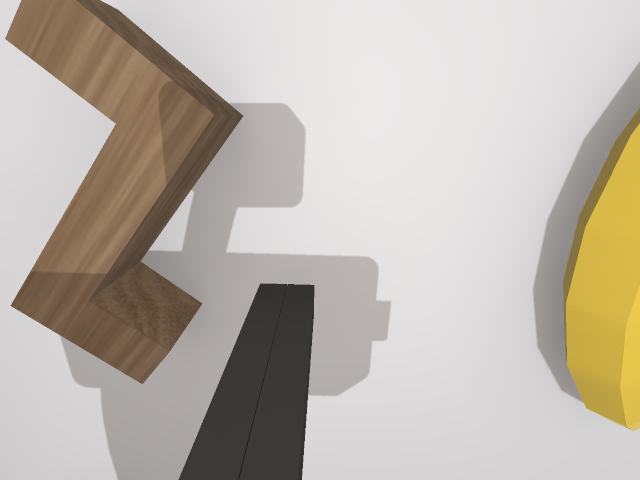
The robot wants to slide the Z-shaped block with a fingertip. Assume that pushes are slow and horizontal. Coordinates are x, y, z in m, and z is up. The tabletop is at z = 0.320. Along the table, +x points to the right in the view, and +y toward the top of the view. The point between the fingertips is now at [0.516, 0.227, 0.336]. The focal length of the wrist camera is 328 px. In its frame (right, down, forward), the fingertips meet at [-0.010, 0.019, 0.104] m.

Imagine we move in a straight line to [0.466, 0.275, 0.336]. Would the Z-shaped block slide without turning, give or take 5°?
No

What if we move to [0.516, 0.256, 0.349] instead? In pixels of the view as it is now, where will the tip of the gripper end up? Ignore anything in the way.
[277, 223]

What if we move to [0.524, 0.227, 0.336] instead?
[314, 299]
